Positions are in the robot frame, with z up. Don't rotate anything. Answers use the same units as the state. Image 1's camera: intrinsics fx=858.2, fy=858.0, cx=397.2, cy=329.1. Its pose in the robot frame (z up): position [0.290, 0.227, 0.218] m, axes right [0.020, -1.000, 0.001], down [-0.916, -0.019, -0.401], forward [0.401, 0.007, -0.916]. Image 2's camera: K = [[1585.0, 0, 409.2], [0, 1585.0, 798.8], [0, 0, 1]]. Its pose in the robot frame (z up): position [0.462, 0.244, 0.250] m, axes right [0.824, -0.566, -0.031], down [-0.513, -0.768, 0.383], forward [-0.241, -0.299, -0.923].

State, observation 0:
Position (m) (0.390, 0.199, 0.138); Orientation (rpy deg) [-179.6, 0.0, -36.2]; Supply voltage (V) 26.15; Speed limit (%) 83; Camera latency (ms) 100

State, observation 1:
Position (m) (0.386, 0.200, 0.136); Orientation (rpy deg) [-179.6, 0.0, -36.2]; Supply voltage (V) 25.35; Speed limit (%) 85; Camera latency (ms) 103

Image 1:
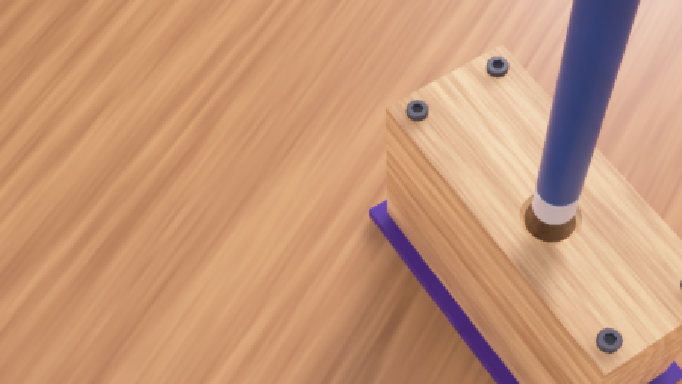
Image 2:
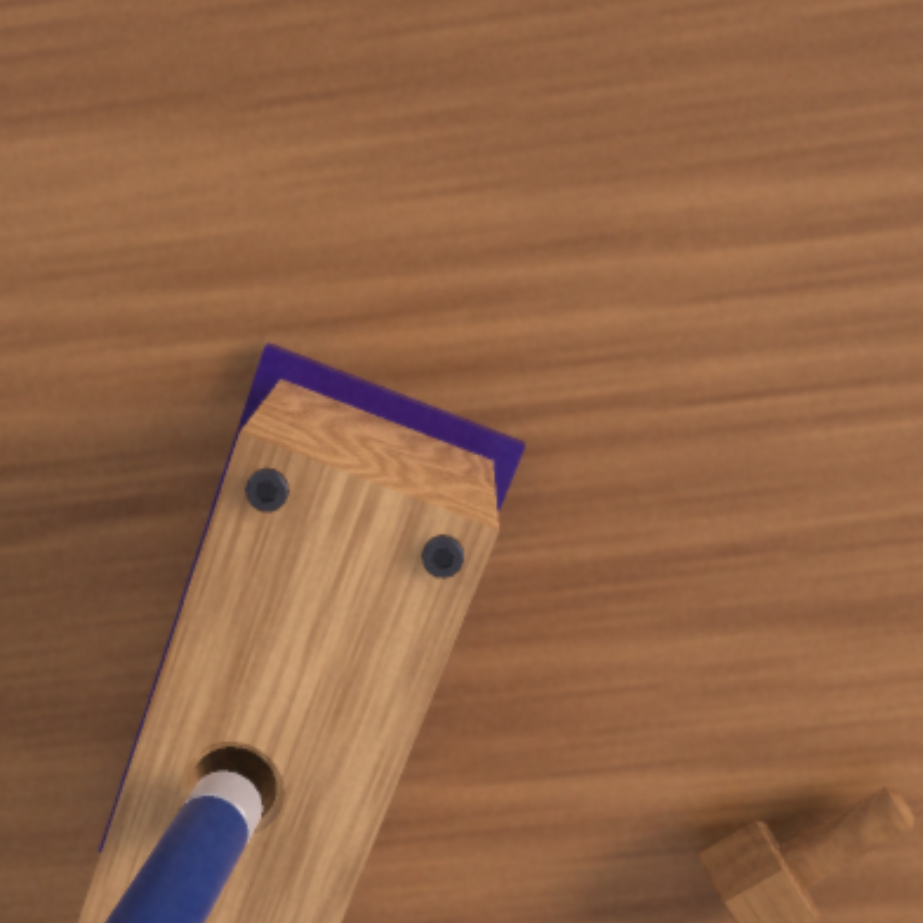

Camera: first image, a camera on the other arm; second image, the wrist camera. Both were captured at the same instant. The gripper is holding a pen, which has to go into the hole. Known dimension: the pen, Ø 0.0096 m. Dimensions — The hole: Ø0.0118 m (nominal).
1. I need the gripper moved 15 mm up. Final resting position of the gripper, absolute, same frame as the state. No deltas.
(0.386, 0.200, 0.151)
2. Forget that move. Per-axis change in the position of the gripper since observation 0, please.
(-0.004, 0.001, -0.002)
